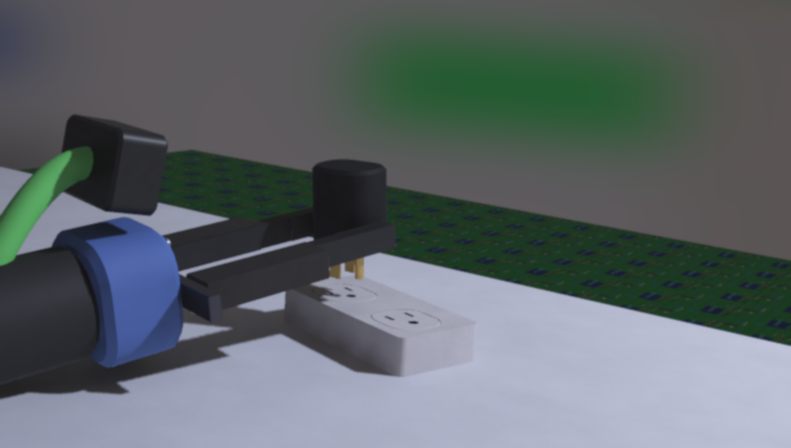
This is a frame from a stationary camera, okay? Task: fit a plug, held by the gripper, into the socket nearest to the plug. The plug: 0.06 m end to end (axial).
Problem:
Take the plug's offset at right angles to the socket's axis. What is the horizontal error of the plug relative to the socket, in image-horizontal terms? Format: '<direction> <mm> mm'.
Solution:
right 2.6 mm
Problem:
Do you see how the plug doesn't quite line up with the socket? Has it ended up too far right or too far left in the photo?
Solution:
It's ended up too far right.
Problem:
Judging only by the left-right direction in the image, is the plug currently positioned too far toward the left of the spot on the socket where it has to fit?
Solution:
No
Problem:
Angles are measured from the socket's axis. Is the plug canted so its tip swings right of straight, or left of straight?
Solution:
Right
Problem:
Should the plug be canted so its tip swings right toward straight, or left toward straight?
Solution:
Left
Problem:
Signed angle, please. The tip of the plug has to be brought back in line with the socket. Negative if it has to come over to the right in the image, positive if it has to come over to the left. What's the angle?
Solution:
4°
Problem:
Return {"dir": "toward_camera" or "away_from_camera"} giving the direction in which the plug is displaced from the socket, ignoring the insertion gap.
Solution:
{"dir": "toward_camera"}
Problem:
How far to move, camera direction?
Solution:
4.5 mm away from the camera.
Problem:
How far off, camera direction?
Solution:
4.5 mm too close to the camera.
